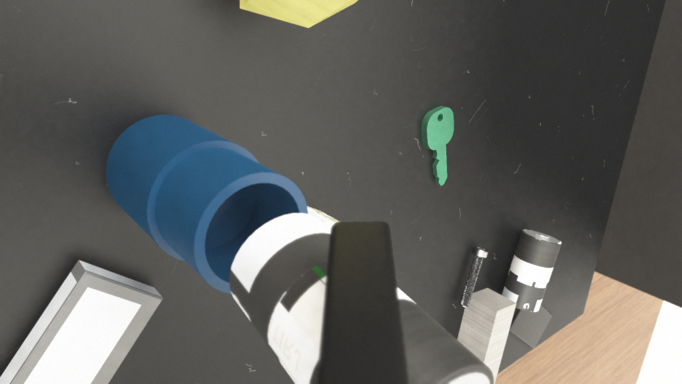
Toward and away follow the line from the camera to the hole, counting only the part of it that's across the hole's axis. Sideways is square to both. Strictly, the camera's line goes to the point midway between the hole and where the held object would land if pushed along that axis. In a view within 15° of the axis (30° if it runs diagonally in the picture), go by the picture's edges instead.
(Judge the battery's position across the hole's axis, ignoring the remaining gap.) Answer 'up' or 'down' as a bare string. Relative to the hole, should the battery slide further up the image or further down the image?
up
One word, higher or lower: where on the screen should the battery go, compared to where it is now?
higher
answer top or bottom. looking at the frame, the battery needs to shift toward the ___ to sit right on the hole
top
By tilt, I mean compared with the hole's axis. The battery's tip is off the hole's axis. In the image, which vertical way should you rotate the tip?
Down
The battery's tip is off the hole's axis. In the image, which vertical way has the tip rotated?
Up
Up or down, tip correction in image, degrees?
Down 8°
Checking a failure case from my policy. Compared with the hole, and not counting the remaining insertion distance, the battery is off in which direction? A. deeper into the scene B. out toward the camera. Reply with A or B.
B
